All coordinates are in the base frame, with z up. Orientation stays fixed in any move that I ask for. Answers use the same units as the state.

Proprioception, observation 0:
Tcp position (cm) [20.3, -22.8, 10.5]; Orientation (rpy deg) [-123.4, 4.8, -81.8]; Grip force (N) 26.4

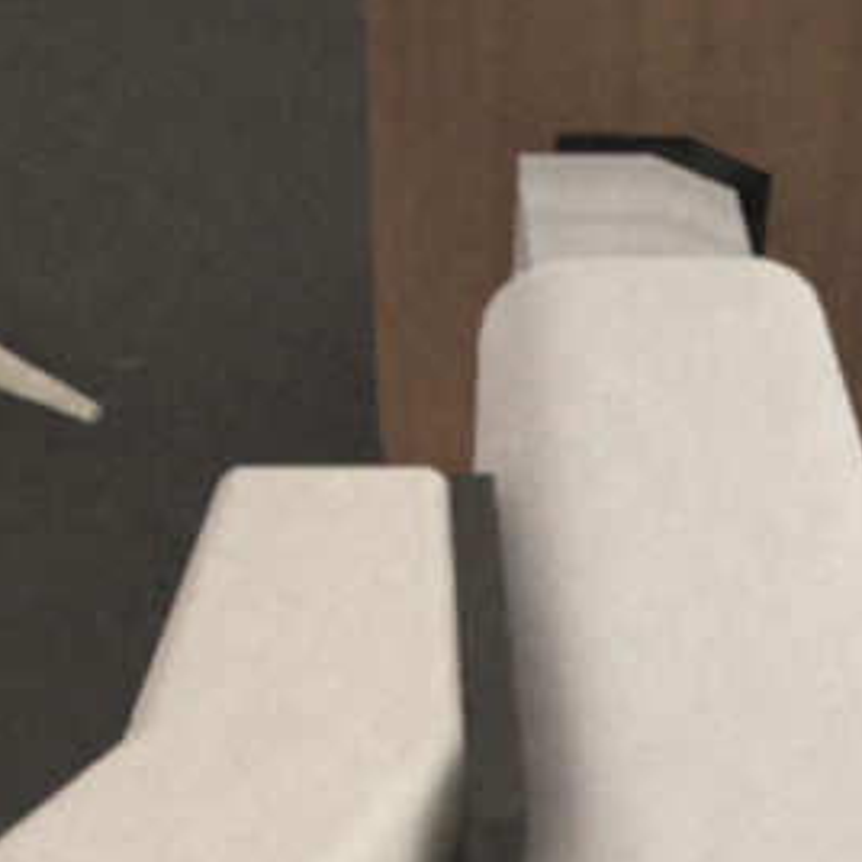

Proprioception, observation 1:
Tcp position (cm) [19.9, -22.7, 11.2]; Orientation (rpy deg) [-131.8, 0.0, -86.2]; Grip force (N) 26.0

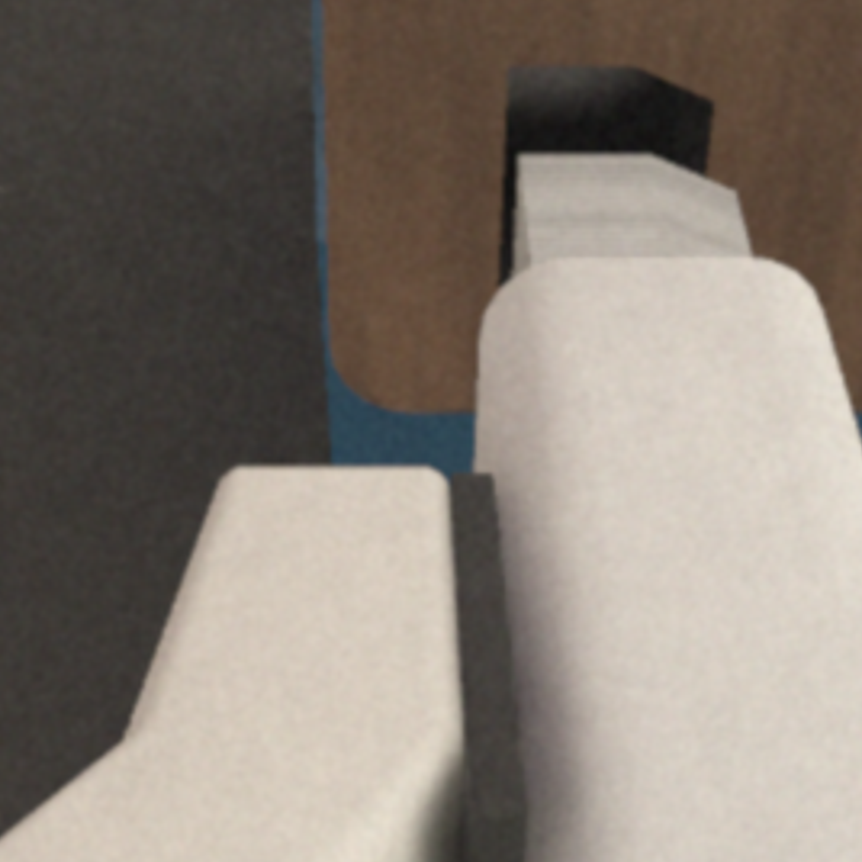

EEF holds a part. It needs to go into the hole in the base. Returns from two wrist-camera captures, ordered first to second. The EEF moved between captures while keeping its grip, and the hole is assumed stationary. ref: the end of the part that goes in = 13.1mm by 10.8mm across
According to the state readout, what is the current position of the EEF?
[19.9, -22.7, 11.2]
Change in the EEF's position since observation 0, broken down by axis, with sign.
[-0.4, 0.1, 0.7]
